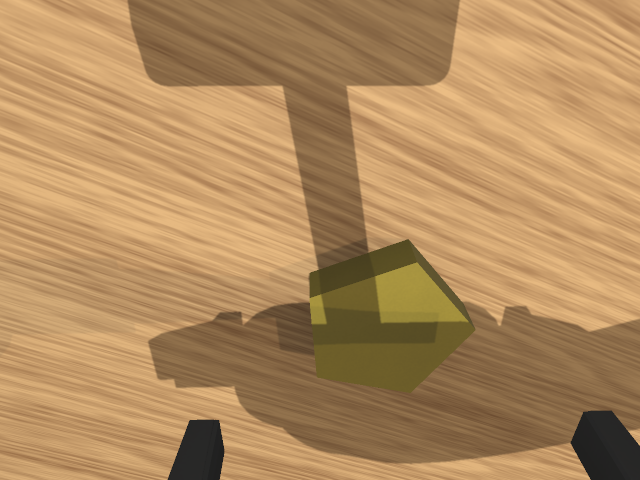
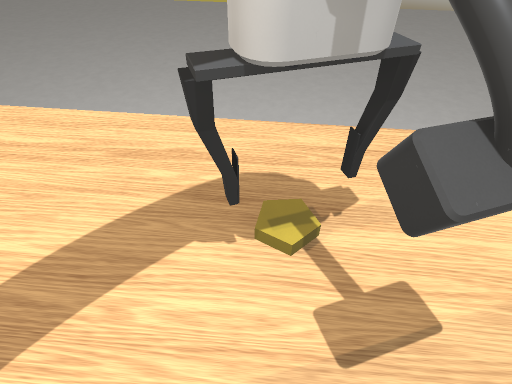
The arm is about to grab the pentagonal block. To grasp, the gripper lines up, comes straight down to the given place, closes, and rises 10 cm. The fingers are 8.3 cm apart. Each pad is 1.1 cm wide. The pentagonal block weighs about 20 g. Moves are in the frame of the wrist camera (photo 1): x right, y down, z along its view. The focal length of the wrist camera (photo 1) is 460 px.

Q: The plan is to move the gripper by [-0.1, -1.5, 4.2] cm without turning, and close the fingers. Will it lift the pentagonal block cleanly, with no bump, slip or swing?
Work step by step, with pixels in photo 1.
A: Open fingertips: [245, 332] and [500, 327]
Their height above the table: 0.3 cm
Way in: clear.
The fingers overlap it by 1.0 cm from their tips.
Width at the pads: 4.5 cm
Once gripped, the pads press on it about 20° from head-on.
Weight: about 20 g
Center of mass: [382, 321], 0.6 cm horizontally from the middle of where it's gripped
The pads can hold that.
Answer: Yes

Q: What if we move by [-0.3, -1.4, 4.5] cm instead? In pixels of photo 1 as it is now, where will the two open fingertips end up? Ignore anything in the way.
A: [241, 335] and [490, 330]
